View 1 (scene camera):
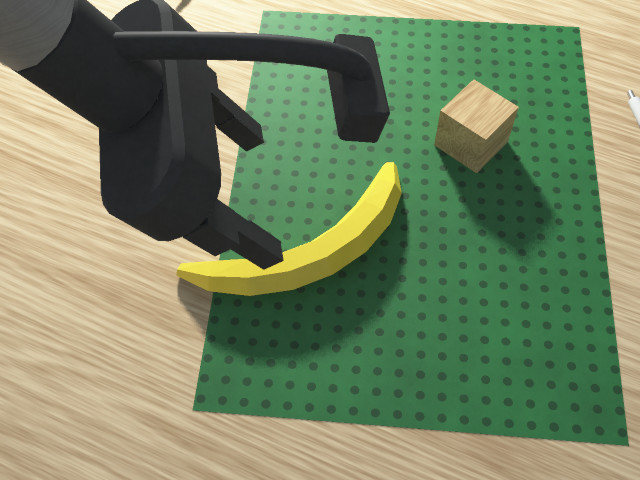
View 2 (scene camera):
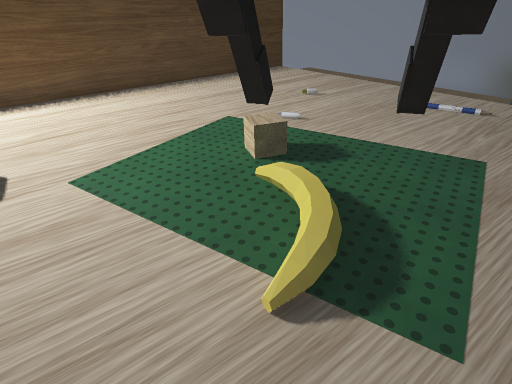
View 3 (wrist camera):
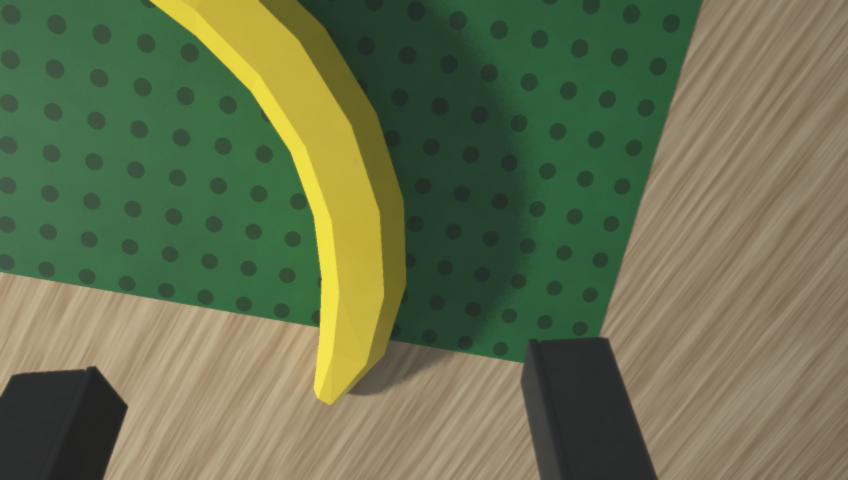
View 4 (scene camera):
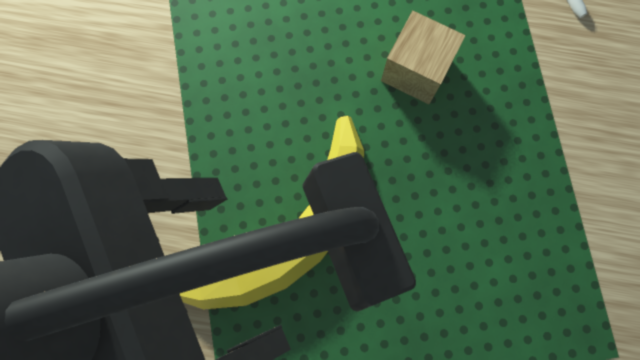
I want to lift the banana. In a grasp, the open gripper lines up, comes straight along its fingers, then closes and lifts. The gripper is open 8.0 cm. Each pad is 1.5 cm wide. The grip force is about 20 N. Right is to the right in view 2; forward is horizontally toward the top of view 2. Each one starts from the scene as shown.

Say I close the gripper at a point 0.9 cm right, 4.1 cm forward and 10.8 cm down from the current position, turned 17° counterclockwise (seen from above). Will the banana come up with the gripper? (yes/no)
yes

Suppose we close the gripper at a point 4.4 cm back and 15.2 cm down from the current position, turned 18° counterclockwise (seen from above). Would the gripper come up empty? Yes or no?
Yes

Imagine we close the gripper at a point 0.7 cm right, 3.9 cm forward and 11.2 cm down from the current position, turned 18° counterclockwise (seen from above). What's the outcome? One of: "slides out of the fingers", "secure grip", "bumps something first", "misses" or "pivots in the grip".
secure grip

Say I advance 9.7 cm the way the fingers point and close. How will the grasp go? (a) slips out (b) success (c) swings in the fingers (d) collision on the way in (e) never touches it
e

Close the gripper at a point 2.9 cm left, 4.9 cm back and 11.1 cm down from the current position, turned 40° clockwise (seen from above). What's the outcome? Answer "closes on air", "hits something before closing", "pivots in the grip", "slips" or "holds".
slips

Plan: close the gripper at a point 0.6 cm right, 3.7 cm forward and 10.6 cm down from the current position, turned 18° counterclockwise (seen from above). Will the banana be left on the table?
No.
